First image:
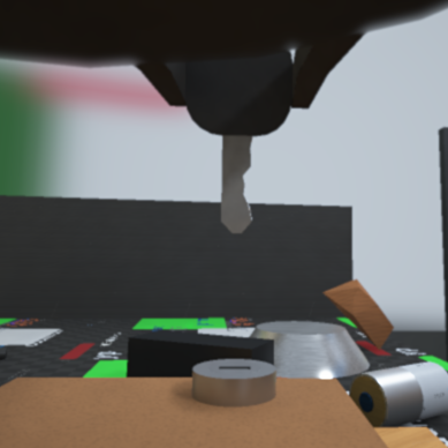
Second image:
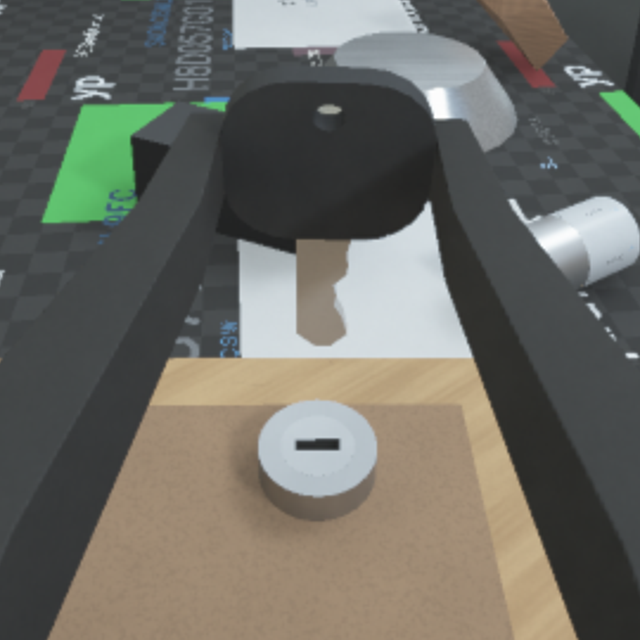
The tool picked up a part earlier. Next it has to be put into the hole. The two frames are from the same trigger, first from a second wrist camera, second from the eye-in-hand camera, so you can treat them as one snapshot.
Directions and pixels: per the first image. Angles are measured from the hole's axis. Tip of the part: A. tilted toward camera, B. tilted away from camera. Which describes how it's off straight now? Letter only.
B
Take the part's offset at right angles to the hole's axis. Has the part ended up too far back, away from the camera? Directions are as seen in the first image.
No
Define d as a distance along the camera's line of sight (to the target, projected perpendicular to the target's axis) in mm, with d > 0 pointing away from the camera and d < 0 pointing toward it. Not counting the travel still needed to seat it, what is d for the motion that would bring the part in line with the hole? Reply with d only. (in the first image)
11.3
